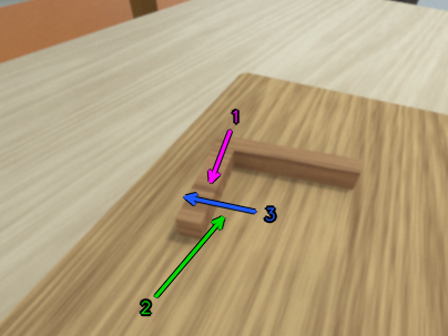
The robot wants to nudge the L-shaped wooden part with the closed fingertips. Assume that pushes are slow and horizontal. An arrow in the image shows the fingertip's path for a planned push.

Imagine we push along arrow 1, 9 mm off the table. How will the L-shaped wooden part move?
It slides, and turns counterclockwise by about 35° (seen from above).
